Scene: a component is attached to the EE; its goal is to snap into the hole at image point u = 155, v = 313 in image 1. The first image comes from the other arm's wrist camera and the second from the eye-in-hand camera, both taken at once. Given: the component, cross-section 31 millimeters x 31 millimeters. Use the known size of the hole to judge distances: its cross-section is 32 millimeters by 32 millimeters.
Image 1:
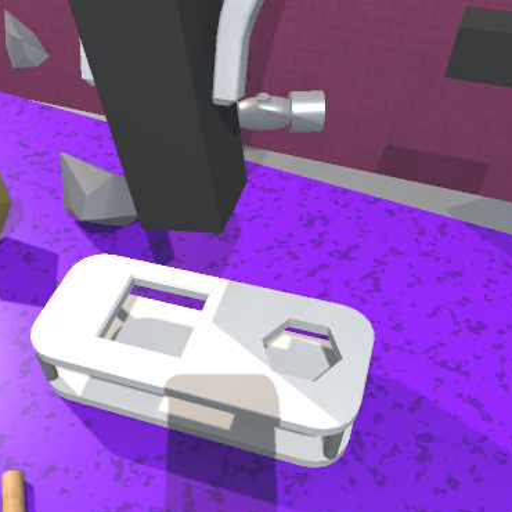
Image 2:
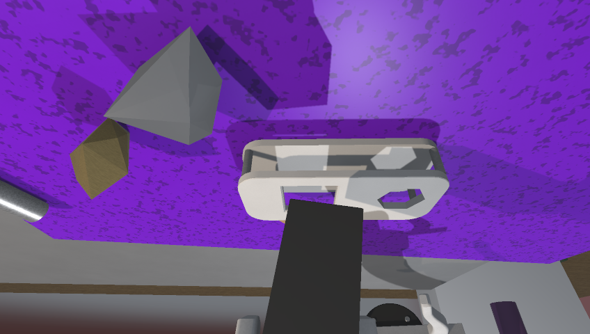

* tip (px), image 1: [195, 205]
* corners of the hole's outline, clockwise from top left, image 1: [132, 275], [209, 293], [180, 356], [98, 335]
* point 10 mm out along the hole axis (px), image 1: [152, 295]
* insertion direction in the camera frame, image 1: [0.03, 0.61, 0.79]
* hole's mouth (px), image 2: [309, 200]
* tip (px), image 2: [324, 218]
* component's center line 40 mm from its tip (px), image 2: [313, 312]
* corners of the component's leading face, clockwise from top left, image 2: [291, 198], [361, 208], [352, 235], [294, 226]
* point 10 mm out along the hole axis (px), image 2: [310, 214]
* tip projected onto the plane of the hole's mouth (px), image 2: [322, 170]
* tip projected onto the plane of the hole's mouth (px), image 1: [198, 259]

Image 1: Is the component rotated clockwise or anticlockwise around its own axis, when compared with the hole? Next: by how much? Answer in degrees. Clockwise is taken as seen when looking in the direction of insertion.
0°

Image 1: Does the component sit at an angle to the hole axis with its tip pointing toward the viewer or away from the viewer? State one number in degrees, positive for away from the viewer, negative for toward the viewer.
-4

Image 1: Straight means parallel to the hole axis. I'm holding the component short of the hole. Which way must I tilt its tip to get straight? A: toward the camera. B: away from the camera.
B

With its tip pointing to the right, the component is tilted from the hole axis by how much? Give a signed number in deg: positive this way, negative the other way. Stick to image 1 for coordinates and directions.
+8

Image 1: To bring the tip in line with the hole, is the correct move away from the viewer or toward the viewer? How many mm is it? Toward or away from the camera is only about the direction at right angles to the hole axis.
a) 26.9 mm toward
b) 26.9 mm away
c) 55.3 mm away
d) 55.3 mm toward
a

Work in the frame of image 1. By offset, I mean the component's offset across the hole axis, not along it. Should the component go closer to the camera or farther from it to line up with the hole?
Closer

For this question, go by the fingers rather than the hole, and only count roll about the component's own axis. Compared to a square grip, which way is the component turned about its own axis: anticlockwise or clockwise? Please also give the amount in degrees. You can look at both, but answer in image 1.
0°

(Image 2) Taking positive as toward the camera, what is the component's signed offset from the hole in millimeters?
+32.1 mm

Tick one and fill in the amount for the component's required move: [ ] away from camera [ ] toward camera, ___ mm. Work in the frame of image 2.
Away from camera, 32.1 mm
